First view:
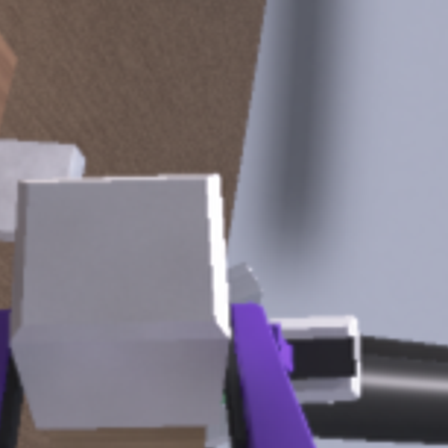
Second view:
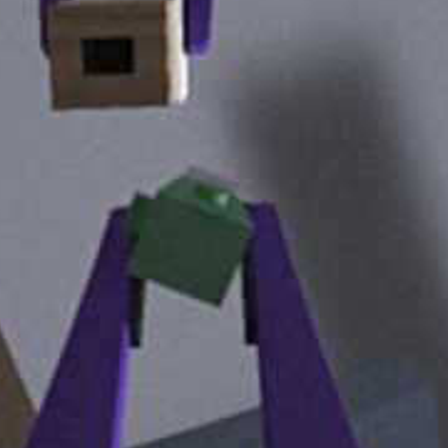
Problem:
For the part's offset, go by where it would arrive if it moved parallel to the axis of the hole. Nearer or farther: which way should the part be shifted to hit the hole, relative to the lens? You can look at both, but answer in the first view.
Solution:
Nearer

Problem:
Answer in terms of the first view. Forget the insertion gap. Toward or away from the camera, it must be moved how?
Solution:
Toward the camera

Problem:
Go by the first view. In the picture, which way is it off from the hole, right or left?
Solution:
right

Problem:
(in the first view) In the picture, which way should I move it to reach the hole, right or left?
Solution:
left

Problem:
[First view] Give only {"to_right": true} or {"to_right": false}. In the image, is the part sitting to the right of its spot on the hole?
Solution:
{"to_right": true}
